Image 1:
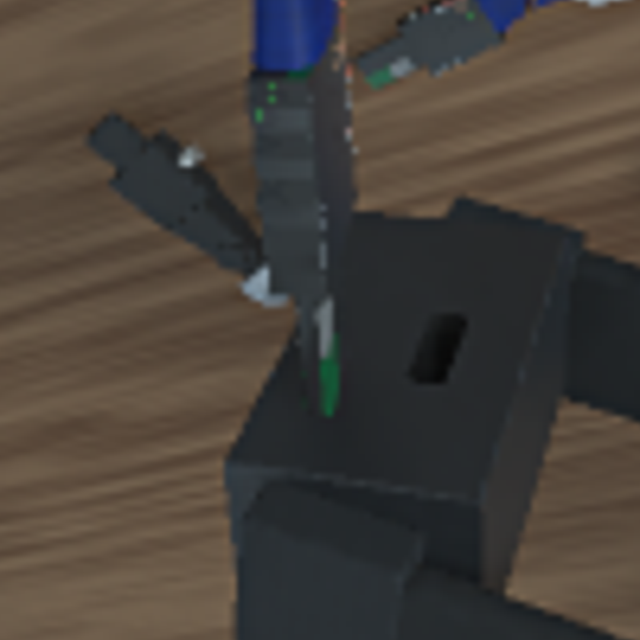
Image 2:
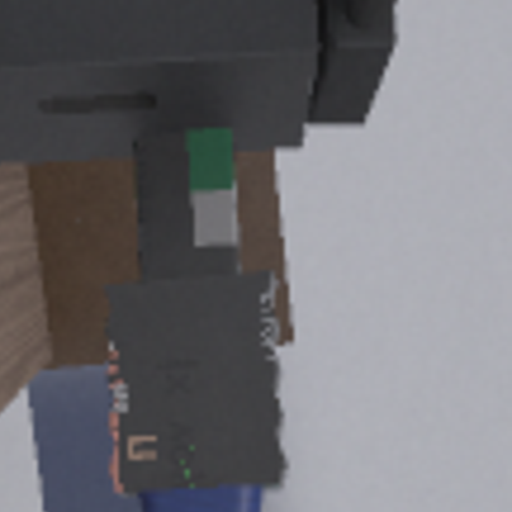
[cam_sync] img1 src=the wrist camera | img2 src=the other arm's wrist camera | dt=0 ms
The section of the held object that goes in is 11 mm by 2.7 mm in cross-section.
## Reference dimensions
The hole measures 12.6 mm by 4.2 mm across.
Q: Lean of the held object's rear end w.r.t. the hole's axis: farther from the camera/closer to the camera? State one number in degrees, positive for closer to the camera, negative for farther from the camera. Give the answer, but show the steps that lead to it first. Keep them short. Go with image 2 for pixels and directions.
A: If it were straight, the held object would be seen about 68° from end-on
It's seen about 68° from end-on
Its rear end leans 68 - 68 = 0°
Answer: 0
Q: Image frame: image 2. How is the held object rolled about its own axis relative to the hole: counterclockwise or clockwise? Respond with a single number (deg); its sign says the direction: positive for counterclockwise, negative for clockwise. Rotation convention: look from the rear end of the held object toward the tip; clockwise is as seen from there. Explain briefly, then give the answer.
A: Across its tip, its midline runs from [136, 140] to [229, 130]
Matched to the hole, that would run from [136, 138] to [230, 132]
So it's rolled about 7° counterclockwise
Answer: 7
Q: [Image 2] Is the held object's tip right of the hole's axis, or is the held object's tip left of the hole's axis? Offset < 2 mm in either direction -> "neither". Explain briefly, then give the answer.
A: Tip at [183, 135], hole at [97, 104]
Gap along the axis ≈ 0.2 mm
Pushed straight in, it lands at [182, 134]
Its miss has a component of 84.7 px right
Scale that way ≈ 9.2 px/mm
Offset = 84.7 / 9.2 = 9.2 mm
Answer: Right
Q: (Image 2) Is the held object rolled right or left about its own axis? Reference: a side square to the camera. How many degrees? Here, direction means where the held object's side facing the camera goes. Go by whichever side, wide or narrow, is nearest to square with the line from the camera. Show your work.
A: Across its tip, its midline runs from [136, 140] to [229, 130]
Square to the camera, that would run from [136, 138] to [230, 132]
So it's rolled about 7° left
Answer: 7° left
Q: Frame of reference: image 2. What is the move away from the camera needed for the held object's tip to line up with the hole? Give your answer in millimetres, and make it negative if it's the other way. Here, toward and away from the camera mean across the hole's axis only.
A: -9.0
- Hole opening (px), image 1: [438, 347]
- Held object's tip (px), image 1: [327, 384]
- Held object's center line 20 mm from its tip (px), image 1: [312, 219]
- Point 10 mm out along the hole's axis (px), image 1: [435, 268]
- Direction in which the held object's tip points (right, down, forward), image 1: [0.10, 0.85, 0.52]
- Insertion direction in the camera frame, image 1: [0.08, 0.85, 0.51]
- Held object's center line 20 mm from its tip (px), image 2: [191, 308]
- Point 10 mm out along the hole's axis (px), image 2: [99, 193]
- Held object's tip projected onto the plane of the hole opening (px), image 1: [328, 386]
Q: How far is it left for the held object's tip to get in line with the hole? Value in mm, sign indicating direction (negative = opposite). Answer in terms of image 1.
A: -11.6
